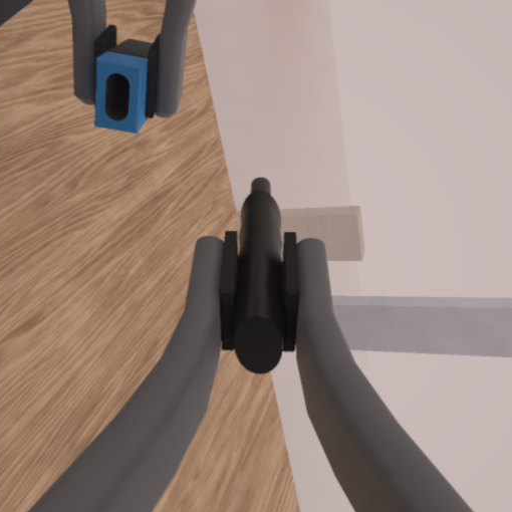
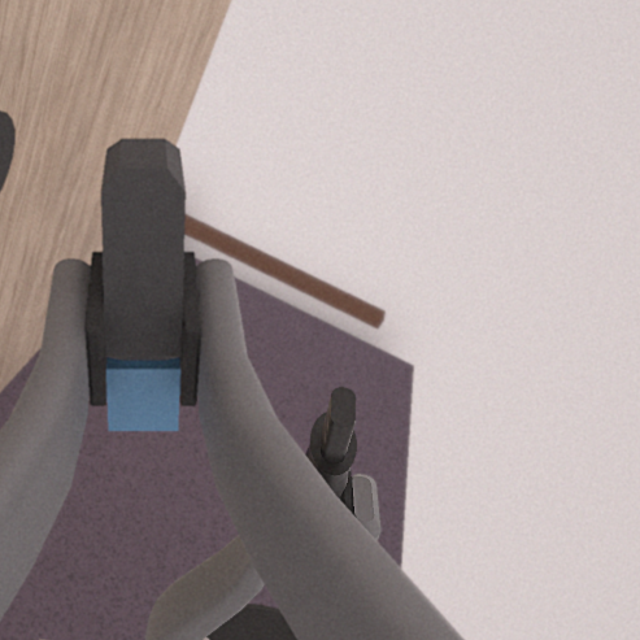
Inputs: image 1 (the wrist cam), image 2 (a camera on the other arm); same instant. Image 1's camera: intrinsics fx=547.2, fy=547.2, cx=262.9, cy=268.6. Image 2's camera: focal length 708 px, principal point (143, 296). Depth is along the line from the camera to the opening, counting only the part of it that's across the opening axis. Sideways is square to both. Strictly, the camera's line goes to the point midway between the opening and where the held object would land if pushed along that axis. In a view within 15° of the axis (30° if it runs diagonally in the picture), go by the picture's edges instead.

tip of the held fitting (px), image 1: (261, 195)
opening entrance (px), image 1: (117, 97)
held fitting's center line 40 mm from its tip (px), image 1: (258, 337)
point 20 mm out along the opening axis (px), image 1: (93, 122)
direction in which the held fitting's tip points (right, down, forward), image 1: [0.01, -0.64, 0.77]
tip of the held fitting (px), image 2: (343, 406)
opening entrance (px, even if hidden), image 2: (143, 399)
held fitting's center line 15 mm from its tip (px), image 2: (327, 461)
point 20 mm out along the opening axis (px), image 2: (143, 501)
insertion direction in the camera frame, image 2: [0.00, -0.86, -0.51]
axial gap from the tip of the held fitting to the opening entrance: 11.0 mm
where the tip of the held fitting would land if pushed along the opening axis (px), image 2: (354, 350)
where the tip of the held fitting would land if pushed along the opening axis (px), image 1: (260, 176)

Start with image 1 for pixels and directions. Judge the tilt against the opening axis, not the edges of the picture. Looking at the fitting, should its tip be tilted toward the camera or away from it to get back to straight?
away

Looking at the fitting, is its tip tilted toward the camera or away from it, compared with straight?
toward

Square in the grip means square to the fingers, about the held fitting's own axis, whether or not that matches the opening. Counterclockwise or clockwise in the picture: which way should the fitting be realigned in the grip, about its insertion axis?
clockwise

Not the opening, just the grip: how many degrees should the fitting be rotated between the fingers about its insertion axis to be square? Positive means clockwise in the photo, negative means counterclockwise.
4°

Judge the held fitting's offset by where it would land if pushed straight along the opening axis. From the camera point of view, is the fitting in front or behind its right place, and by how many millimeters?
Behind, 5.5 mm

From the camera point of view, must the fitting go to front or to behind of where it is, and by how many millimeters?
To front, 5.5 mm

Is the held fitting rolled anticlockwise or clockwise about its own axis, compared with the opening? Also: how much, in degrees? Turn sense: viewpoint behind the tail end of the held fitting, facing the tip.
anticlockwise, 14 degrees

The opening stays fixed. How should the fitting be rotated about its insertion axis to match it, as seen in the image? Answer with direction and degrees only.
clockwise 14 degrees

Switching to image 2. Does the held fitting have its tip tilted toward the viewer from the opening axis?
yes

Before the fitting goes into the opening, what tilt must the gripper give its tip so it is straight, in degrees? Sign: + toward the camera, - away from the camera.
-10°
